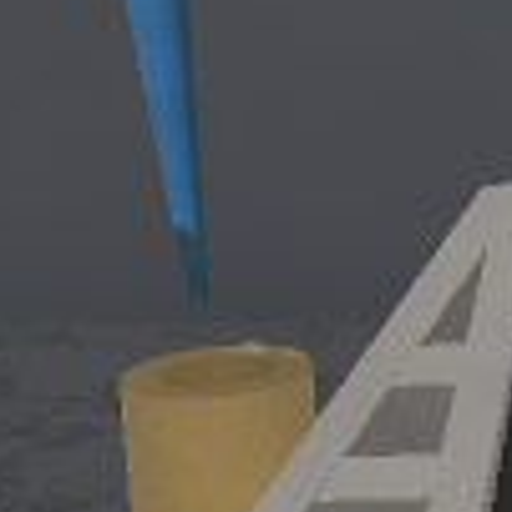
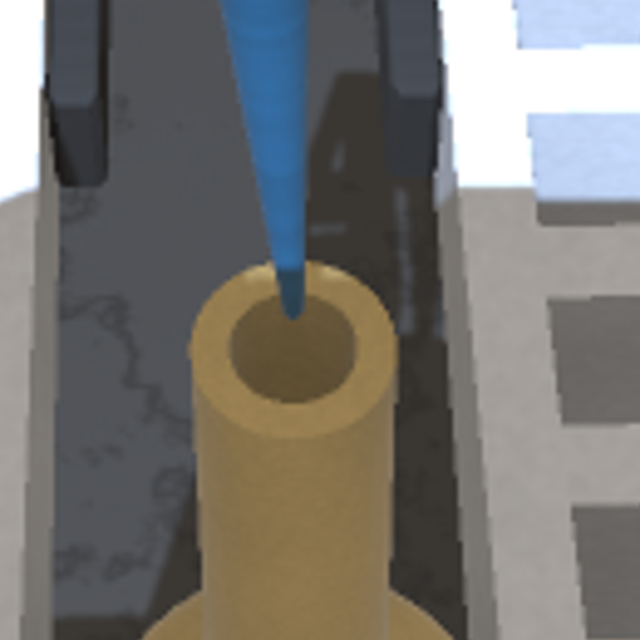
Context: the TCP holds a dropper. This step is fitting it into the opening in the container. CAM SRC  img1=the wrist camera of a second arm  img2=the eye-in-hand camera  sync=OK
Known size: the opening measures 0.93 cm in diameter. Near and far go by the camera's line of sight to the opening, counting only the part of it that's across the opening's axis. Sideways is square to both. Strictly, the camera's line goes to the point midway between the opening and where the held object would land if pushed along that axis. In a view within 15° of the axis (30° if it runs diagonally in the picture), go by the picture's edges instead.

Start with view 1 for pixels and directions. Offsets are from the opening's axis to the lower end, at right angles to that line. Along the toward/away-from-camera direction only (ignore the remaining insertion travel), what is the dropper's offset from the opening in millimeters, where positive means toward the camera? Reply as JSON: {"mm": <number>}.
{"mm": 1.0}
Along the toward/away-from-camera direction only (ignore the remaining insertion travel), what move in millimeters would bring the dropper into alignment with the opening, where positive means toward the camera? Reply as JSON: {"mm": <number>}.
{"mm": -1.0}
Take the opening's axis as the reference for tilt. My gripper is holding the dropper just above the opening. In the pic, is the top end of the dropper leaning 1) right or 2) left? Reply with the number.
2
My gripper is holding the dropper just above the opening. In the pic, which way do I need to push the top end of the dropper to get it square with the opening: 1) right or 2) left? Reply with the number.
1
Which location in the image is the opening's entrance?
(216, 370)
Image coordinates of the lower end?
(200, 300)
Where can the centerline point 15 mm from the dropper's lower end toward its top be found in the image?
(175, 121)
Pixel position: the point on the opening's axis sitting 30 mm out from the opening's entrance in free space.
(185, 14)
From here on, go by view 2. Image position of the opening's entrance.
(293, 347)
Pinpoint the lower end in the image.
(293, 309)
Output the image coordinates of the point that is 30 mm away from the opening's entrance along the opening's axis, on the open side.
(290, 77)
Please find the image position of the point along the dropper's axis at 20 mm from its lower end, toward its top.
(277, 130)
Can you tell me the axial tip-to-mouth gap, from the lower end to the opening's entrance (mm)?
6.4
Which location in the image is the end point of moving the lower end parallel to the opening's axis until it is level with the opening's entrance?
(293, 362)
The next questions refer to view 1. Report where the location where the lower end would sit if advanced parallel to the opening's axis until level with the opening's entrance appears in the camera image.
(206, 375)
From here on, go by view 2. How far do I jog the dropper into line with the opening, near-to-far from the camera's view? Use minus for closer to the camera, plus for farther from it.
+1.3 mm
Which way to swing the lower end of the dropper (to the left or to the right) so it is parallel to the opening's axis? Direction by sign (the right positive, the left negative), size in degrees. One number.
-3
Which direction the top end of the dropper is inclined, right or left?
It is inclined to the left.
